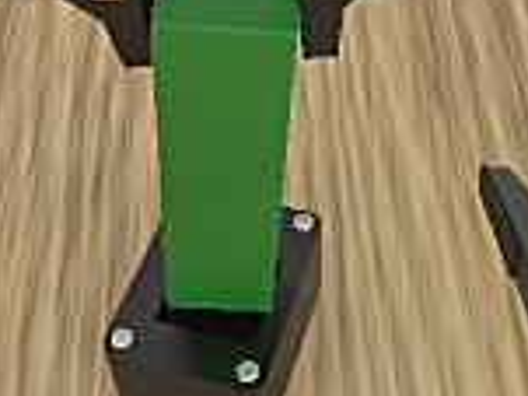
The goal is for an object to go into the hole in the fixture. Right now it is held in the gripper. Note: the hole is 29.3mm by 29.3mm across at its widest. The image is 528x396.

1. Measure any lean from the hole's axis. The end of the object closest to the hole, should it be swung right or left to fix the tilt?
It should be swung right.
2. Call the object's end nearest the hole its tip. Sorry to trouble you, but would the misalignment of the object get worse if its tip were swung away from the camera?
Yes
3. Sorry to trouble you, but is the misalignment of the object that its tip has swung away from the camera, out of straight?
Yes
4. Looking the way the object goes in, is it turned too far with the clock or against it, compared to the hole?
Against it
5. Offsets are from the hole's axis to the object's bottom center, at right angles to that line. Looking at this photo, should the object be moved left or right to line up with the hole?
It should be moved left.
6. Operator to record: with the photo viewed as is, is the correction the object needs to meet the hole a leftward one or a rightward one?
Leftward
